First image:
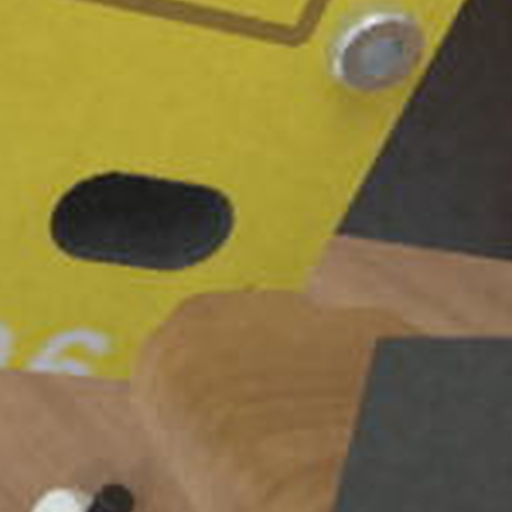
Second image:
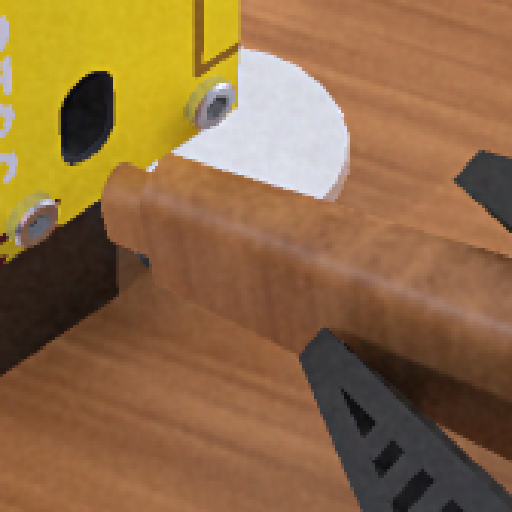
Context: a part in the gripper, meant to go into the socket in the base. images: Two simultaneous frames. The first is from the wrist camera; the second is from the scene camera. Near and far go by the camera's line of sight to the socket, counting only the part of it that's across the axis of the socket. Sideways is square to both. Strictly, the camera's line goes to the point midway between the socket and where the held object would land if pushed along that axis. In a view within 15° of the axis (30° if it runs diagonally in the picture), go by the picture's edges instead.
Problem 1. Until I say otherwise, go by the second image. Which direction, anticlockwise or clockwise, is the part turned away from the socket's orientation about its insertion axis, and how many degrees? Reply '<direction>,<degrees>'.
anticlockwise,10.3
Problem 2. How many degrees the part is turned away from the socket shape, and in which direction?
10.3° counterclockwise
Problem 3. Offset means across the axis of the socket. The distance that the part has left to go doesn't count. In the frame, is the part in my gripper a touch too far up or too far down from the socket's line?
down
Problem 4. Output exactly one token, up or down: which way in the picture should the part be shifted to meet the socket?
up
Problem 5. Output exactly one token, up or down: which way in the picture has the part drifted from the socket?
down
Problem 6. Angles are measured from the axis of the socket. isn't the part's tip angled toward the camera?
yes
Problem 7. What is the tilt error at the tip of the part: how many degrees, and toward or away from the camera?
8.6° toward the camera
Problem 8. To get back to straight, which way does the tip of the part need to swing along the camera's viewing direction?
Away from the camera
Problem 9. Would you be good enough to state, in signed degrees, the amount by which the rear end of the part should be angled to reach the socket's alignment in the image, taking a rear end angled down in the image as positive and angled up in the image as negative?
+16.8°
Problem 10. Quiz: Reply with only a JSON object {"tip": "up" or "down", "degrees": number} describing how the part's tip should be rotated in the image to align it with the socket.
{"tip": "up", "degrees": 16.8}
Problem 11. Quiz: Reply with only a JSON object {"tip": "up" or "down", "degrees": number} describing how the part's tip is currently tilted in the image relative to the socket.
{"tip": "down", "degrees": 16.8}
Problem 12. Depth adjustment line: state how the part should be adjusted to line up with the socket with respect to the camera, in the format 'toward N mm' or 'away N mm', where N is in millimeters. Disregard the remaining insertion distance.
toward 4 mm
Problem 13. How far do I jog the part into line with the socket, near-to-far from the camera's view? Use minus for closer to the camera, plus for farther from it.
-4 mm
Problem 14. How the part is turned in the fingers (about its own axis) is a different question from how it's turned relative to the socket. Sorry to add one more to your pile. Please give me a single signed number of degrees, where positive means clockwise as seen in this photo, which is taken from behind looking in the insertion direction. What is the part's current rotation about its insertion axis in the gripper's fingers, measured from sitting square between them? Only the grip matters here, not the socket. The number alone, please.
23.2
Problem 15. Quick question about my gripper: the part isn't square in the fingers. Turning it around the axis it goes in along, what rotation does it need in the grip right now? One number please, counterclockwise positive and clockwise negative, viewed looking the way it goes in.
23.2°
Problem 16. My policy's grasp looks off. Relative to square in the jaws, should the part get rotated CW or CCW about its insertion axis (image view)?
CCW
